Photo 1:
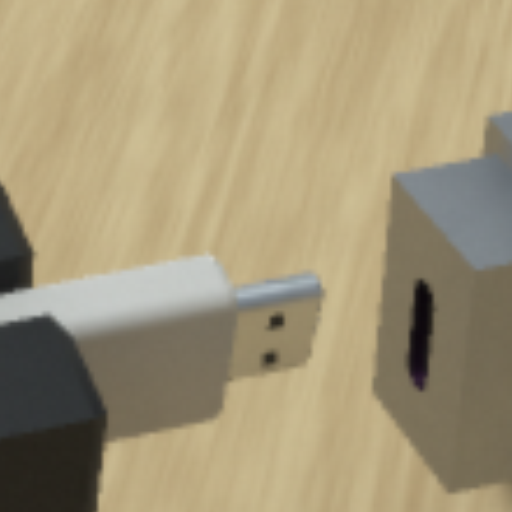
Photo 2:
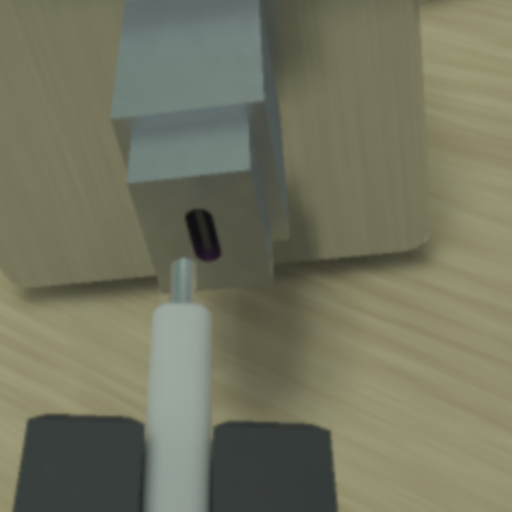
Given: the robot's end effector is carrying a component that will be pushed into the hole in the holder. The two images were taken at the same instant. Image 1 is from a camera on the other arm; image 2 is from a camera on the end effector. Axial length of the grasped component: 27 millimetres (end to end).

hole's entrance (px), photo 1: (420, 335)
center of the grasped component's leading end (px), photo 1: (310, 318)
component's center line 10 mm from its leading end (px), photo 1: (176, 345)
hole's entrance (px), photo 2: (203, 235)
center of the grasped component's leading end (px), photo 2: (183, 282)
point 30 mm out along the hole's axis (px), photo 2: (199, 509)
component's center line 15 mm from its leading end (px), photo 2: (179, 418)
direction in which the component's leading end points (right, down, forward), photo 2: [0.03, -0.61, 0.79]
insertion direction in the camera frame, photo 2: [0.03, -0.61, 0.79]
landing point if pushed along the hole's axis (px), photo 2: (185, 224)
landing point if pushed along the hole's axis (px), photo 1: (413, 297)
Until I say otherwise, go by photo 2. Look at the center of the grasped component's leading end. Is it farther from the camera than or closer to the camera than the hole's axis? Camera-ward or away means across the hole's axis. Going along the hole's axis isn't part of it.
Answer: closer
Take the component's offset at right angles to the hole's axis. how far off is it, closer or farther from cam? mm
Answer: closer, 1.8 mm
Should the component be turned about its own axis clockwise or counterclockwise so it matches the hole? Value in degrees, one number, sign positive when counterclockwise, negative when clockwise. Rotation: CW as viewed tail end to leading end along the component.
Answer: 12
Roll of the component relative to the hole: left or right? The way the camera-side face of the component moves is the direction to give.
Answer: right
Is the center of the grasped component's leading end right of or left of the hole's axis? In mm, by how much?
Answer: 2.0 mm left
